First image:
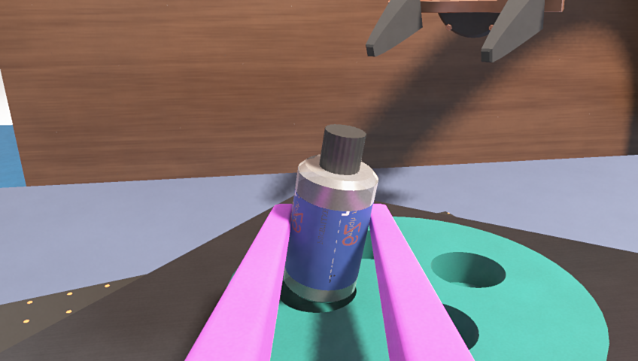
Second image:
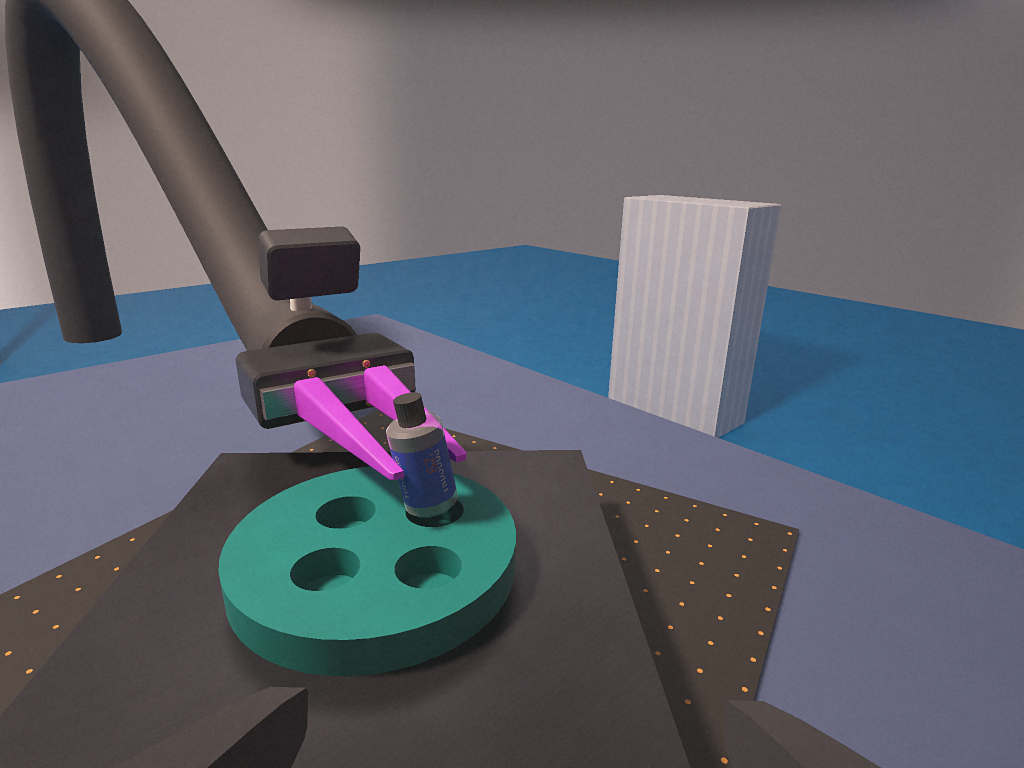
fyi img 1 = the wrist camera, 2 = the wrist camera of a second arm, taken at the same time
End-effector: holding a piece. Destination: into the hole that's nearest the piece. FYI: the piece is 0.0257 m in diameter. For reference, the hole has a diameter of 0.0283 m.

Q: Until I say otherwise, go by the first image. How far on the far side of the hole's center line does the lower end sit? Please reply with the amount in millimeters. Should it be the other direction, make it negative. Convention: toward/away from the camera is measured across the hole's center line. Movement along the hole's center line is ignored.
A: -1
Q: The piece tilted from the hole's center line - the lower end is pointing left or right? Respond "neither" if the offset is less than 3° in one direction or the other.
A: left
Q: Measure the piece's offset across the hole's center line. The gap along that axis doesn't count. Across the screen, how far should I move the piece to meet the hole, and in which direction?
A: 1 mm to the left
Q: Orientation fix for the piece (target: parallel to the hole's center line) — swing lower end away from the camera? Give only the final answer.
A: no
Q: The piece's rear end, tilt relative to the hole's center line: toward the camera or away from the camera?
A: toward
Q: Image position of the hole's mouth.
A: (317, 289)
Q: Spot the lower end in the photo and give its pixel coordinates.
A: (318, 283)
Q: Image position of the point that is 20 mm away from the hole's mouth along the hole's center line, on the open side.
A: (316, 239)
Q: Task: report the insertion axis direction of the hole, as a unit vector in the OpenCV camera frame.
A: [0.00, 0.94, 0.33]
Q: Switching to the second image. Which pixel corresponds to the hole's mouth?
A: (434, 510)
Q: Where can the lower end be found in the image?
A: (432, 504)
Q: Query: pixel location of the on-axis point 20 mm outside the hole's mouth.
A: (433, 474)
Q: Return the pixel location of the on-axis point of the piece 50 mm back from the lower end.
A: (410, 411)
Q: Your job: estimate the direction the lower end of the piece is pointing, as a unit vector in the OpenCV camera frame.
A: [0.15, 0.92, 0.37]
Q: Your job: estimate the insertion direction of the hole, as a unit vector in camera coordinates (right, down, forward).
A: [-0.02, 0.93, 0.36]
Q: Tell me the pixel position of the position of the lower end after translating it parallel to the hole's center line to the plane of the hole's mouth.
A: (432, 510)
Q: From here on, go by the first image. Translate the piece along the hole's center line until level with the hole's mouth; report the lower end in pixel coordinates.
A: (319, 291)
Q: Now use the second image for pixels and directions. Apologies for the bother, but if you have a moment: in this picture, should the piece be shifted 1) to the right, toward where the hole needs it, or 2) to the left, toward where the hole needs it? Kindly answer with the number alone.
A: 1
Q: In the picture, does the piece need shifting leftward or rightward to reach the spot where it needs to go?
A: It needs shifting rightward.
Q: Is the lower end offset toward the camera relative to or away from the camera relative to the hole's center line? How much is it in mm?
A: 0 mm
